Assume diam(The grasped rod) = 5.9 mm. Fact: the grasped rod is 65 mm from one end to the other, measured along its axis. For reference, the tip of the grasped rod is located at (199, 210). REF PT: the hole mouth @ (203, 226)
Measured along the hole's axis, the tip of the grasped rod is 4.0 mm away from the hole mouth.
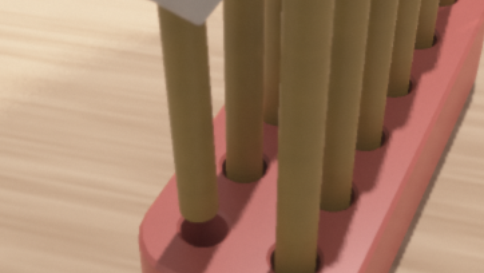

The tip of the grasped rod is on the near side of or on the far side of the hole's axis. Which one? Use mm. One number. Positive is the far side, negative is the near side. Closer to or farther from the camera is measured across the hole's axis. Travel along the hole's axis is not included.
-0.3
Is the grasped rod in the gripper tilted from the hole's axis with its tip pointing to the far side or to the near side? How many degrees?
Far side, 0.8 degrees
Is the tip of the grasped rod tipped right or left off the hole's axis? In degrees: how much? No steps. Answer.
Right, 1.5 degrees
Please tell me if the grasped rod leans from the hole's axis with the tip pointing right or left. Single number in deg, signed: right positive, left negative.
1.5
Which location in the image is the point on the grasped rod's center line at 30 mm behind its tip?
(185, 51)
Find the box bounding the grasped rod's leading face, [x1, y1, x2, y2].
[184, 199, 214, 221]
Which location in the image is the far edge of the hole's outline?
(203, 209)
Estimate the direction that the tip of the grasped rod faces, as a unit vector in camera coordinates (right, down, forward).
[0.08, 0.72, 0.69]
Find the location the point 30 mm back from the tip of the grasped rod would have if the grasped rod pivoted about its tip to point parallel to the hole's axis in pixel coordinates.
(191, 49)
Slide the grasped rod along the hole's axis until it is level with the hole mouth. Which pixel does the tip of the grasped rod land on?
(200, 228)
